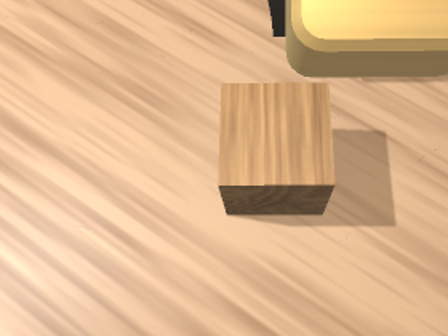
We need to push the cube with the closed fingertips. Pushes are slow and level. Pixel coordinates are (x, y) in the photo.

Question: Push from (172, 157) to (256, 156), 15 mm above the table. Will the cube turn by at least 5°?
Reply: No

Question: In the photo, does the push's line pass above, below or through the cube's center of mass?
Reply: Through it

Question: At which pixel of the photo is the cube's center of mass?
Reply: (274, 152)

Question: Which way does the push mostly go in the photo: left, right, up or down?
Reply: right
